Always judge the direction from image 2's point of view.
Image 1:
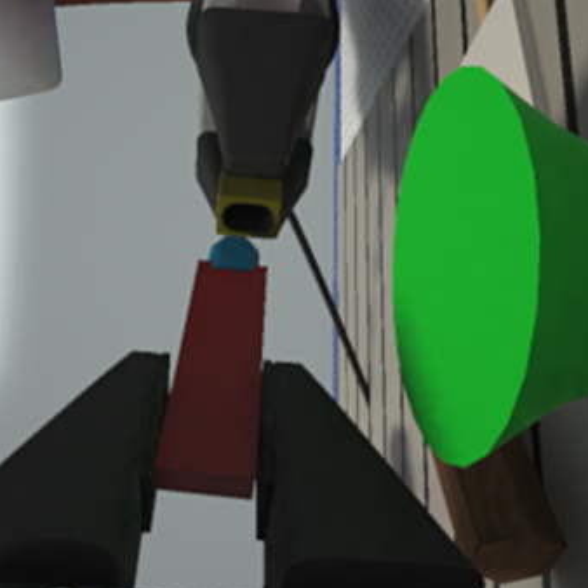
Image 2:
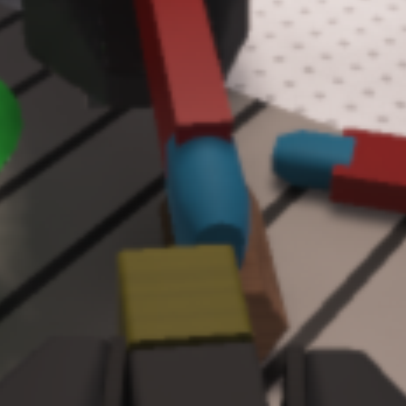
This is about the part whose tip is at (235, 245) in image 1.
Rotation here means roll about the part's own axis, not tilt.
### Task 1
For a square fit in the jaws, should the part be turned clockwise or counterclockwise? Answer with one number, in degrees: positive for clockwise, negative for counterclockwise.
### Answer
0
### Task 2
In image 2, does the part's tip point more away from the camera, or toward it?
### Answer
Toward
